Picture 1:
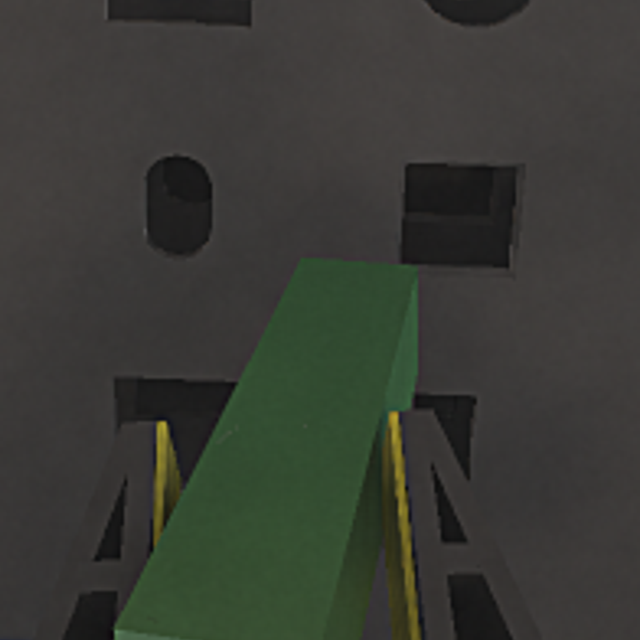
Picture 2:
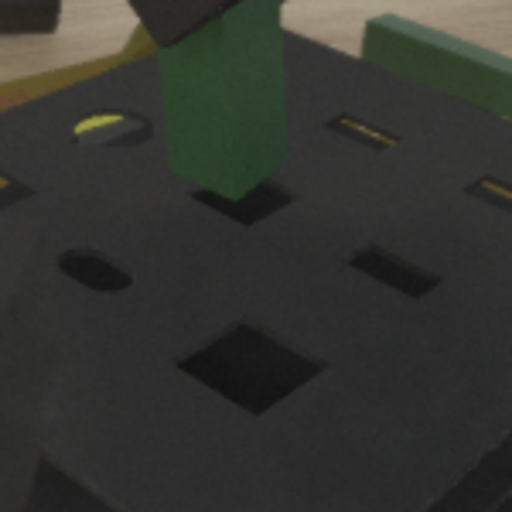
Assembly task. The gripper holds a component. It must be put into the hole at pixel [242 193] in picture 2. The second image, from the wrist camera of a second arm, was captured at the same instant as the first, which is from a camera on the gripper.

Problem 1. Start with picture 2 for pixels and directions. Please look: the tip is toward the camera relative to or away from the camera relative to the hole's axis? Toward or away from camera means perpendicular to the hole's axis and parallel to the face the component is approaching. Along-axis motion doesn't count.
toward
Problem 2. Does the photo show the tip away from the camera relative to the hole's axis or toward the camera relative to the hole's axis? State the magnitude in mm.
toward, 15 mm
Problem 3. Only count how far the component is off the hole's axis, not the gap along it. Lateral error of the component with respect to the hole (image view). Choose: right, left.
Left
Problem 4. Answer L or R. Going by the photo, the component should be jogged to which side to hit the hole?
R
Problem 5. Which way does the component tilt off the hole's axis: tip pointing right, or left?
right
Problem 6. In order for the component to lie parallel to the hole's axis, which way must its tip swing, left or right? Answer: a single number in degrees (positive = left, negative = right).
7
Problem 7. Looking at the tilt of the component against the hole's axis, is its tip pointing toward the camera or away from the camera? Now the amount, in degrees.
away, 9°
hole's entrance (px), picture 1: (458, 219)
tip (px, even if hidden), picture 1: (360, 313)
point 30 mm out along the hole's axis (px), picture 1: (490, 326)
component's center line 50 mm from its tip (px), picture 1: (266, 588)
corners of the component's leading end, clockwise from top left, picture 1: (308, 260), (413, 268), (413, 365), (309, 356)
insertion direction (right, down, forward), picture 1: [0.01, -0.25, 0.97]
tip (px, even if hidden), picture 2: (229, 167)
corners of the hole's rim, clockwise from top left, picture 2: (186, 191), (239, 165), (298, 195), (246, 223)
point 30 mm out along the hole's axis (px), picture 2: (254, 53)
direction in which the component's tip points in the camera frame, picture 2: [0.08, 0.80, 0.59]
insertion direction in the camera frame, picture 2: [-0.05, 0.88, 0.48]
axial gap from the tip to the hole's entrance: 14 mm
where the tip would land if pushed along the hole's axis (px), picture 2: (223, 234)
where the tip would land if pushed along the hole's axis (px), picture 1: (357, 264)
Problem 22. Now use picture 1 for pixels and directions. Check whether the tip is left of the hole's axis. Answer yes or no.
yes
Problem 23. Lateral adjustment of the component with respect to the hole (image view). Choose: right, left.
Right
